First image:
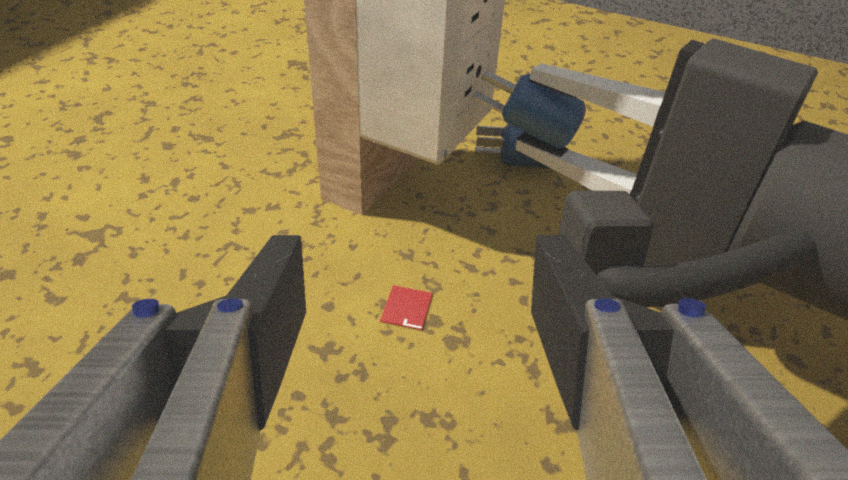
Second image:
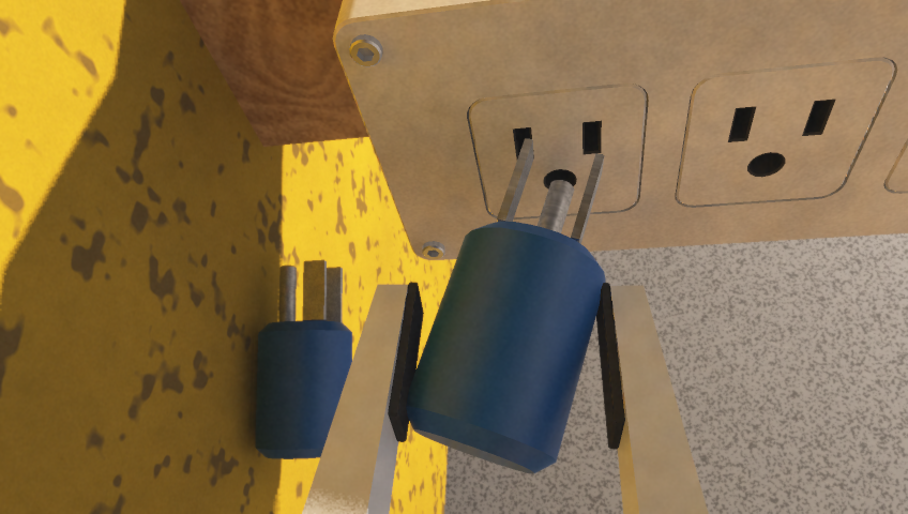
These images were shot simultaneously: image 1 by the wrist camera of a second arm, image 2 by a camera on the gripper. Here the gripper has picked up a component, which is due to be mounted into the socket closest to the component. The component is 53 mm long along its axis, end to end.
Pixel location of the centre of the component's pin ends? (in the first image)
(480, 79)
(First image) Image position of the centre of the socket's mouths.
(473, 76)
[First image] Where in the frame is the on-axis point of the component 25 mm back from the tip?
(525, 101)
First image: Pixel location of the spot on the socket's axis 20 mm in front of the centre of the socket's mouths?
(510, 86)
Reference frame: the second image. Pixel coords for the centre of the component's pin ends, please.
(563, 169)
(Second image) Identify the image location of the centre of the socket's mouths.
(558, 160)
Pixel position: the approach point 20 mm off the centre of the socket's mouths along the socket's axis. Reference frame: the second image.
(563, 242)
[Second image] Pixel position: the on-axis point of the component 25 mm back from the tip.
(524, 290)
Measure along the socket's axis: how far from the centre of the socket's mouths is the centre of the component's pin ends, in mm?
5 mm
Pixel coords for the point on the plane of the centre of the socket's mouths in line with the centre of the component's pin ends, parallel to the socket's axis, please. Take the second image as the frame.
(562, 150)
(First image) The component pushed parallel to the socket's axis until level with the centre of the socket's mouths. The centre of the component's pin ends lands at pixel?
(471, 76)
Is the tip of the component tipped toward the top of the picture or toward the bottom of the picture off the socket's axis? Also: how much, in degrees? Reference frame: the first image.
10 deg up
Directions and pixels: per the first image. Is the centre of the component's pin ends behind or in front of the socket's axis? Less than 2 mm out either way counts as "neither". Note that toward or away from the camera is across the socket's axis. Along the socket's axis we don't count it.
In front
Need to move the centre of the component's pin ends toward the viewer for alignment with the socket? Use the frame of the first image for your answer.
No
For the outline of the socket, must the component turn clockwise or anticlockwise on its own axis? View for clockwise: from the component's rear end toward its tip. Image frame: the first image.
Anticlockwise
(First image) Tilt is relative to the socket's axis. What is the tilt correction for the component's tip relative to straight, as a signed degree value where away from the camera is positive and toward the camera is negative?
+20°
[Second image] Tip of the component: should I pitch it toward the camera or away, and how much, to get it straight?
Away, 12°
